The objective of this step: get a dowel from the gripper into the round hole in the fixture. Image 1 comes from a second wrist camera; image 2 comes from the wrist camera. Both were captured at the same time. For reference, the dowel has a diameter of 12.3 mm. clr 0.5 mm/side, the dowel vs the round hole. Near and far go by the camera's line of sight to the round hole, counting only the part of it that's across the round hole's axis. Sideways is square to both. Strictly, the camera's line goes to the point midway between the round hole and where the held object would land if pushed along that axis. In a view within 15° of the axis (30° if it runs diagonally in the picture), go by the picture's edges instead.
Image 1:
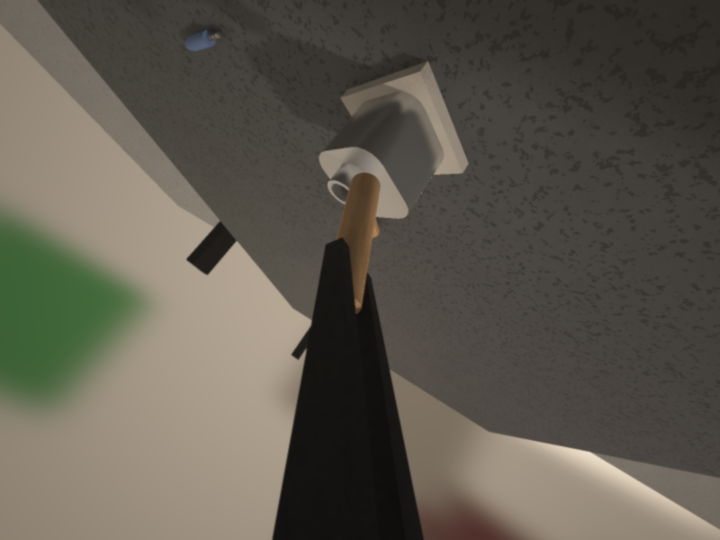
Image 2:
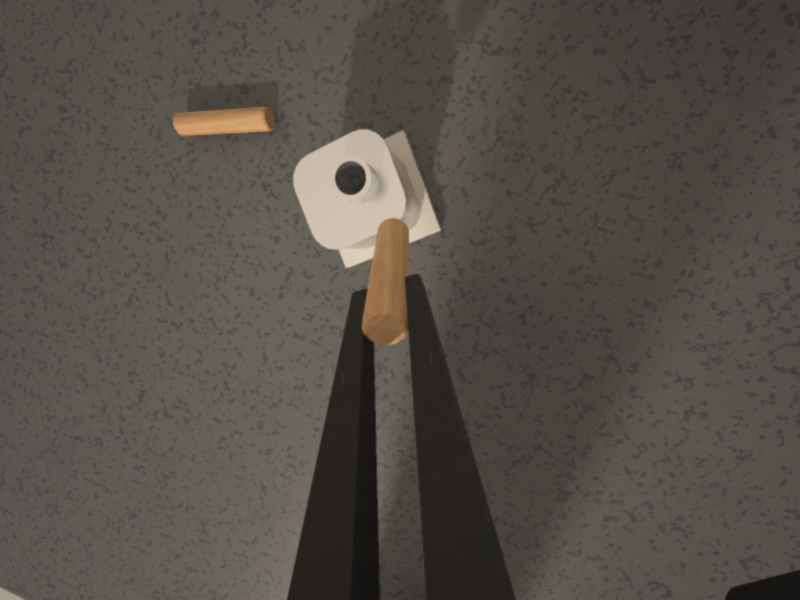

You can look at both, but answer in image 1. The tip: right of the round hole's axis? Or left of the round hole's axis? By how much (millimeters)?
Right, 5.7 mm

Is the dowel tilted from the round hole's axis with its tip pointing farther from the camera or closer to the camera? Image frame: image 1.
Farther

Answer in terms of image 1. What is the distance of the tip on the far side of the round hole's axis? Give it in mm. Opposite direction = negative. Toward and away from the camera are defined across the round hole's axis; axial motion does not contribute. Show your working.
Image 1: tip at (365, 183), round hole at (342, 193)
Image 2: tip at (393, 231), round hole at (350, 178)
Let g be the gap along the axis, d the offset away from image 1's camera, and s the offset to the right in image 1
s ≈ 5.7 mm
In image 1 it looks -9.0 mm out along the axis: 0.89 g + 0.45 d - 0.01 s = -9.0
In image 2 it looks -23.2 mm out along the axis: 0.37 g + 0.91 d + 0.16 s = -23.2
Solving: g = 4.2 mm, d = -28.2 mm
Final answer: -28.2
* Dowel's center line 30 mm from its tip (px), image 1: (354, 236)
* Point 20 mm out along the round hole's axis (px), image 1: (318, 224)
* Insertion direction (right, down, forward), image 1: [0.53, -0.79, 0.31]
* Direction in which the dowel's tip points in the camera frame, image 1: [0.14, -0.78, 0.61]
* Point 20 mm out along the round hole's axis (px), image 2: (330, 167)
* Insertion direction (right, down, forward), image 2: [0.21, -0.14, 0.97]
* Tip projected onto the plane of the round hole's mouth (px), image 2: (395, 232)
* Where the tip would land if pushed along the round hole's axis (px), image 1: (370, 176)

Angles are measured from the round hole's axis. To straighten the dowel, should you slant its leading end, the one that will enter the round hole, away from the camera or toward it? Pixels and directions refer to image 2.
toward

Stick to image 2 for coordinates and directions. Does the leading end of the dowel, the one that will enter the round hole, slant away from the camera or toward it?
away
